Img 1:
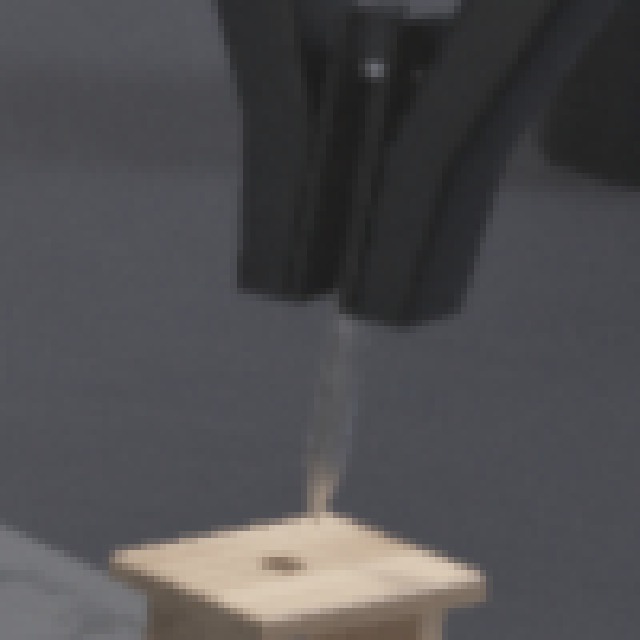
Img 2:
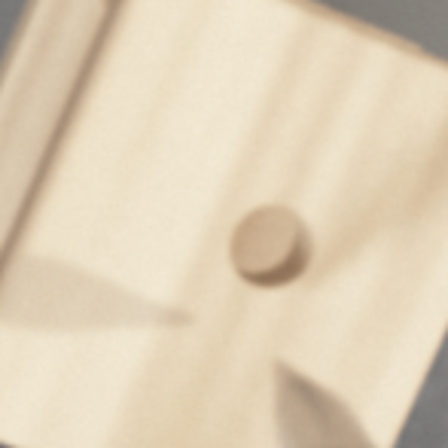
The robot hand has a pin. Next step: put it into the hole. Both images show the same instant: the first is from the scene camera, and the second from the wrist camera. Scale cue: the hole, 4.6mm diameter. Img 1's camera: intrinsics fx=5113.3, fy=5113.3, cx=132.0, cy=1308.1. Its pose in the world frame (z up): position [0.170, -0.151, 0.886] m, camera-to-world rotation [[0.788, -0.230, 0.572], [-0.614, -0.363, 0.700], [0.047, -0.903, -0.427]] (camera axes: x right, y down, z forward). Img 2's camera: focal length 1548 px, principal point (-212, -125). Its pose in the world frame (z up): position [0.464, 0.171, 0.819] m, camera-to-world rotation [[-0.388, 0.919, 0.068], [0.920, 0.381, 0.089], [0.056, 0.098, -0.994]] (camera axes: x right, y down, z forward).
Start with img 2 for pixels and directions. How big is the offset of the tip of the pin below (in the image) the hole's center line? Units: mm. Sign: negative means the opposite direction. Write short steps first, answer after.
Tip at (277, 363), hole at (271, 246)
Gap along the axis ≈ 3.1 mm
Pushed straight in, it lands at (256, 339)
Its miss has a component of 92.4 px down in the image
Scale that way ≈ 18.37 px/mm
Offset = 92.4 / 18.37 = 5.0 mm
=> +5.0
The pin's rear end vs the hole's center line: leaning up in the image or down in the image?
down
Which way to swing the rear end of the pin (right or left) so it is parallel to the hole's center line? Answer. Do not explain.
right
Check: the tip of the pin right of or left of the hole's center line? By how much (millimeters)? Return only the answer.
left, 0.7 mm
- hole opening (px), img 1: (282, 564)
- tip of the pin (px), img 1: (314, 522)
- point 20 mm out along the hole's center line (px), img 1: (295, 359)
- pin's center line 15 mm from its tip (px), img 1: (341, 368)
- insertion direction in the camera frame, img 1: [-0.05, 0.90, 0.43]
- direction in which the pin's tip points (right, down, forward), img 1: [-0.16, 0.92, 0.36]
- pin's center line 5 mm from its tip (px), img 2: (309, 417)
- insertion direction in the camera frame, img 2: [-0.06, -0.10, 0.99]
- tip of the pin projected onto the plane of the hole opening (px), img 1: (312, 553)
